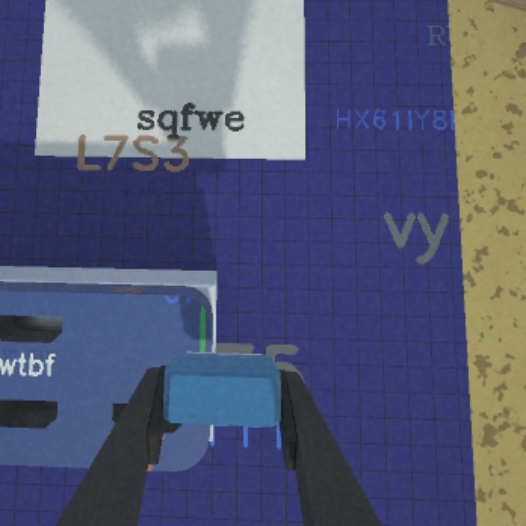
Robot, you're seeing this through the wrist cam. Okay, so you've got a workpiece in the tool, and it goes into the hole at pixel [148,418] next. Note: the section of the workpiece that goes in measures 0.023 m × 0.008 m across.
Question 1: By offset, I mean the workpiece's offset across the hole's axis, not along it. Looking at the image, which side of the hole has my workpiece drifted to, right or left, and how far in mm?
Right, 19.6 mm
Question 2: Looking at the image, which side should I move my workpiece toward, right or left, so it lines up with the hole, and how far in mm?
Left, 19.6 mm
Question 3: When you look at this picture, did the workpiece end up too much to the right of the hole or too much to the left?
right
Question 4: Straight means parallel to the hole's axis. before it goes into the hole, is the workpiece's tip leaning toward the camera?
no
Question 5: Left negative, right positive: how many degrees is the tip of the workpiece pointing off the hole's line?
3°
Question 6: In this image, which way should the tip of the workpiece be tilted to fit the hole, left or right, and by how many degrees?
Left, 3 degrees
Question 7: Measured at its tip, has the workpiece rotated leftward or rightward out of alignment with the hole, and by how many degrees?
Rightward, 3°
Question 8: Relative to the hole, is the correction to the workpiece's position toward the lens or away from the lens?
Away from the lens
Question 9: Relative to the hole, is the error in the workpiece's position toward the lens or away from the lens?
Toward the lens
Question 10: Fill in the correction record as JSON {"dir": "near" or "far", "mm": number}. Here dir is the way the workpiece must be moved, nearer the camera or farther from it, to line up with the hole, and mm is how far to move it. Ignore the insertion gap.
{"dir": "far", "mm": 23.5}
